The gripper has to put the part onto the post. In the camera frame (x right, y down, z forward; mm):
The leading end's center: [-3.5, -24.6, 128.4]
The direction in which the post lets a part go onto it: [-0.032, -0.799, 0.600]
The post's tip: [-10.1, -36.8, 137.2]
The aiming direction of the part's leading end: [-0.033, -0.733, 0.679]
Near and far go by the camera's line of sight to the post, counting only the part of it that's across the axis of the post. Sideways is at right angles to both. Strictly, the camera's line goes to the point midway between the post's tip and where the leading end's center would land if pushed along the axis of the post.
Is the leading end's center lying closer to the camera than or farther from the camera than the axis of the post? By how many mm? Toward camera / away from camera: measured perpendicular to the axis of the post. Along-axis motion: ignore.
0 mm

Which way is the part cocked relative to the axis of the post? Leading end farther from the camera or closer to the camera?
farther

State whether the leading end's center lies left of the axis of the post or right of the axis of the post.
right

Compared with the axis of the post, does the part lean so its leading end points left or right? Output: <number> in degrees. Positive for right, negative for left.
0
